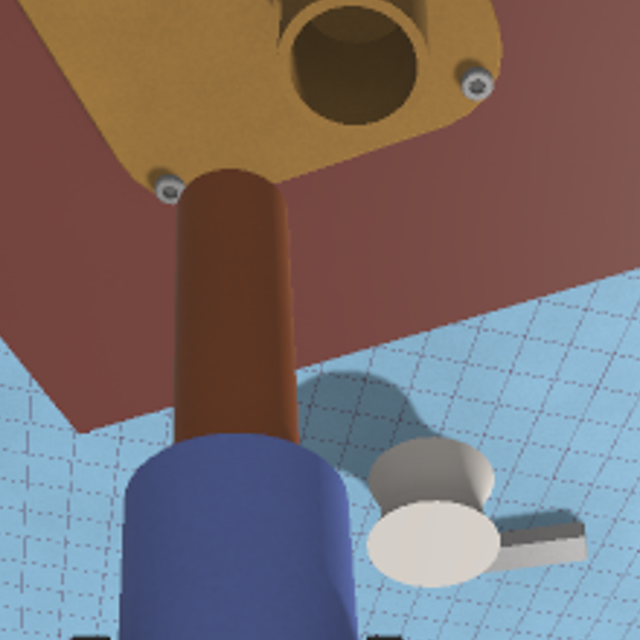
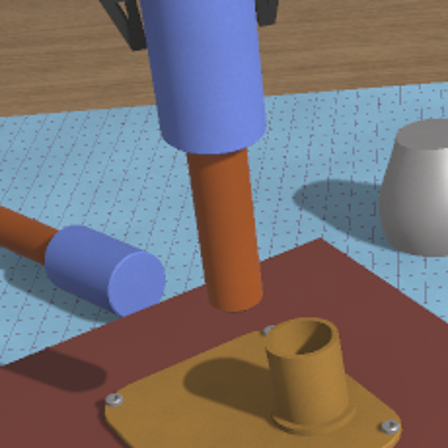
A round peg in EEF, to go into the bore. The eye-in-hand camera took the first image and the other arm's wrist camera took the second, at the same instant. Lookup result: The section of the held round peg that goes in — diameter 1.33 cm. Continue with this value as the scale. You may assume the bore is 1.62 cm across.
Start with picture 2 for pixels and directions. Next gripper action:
Tilt the round peg's rear end 4° to the left and 5° further from the camera, pivoting on its tip. Shift the round peg 14.2 mm to the right and 7.9 mm further from the camera. Then slide it straight in.
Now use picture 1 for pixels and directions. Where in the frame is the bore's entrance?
(353, 67)
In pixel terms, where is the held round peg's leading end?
(232, 203)
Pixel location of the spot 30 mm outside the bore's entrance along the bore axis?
(350, 212)
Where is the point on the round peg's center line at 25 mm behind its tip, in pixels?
(234, 355)
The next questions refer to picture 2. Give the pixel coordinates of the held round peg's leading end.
(235, 301)
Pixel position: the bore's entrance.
(301, 337)
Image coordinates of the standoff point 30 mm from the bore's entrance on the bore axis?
(282, 233)
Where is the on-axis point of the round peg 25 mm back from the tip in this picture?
(224, 211)
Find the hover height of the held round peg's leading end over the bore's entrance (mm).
18.4
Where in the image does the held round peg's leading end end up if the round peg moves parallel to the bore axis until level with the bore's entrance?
(249, 363)
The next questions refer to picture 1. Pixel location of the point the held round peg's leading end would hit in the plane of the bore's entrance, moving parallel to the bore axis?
(241, 118)
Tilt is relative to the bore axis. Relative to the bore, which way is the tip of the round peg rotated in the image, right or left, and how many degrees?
Left, 5 degrees
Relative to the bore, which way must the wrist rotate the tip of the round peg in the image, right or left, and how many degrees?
Right, 5 degrees
